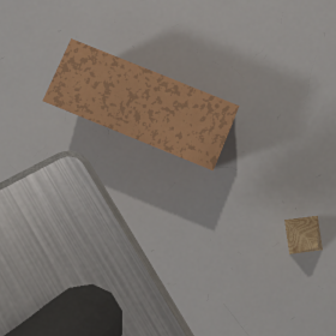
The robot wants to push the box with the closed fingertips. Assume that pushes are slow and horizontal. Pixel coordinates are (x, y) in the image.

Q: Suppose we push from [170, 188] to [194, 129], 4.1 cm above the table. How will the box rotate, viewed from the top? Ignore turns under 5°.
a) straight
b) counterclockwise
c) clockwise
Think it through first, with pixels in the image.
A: In the image, it goes mostly up.
The center of mass is at [149, 109].
The push's line passes right of the center of mass.
Pushing up, right of the center of mass, turns it counterclockwise.
Answer: b
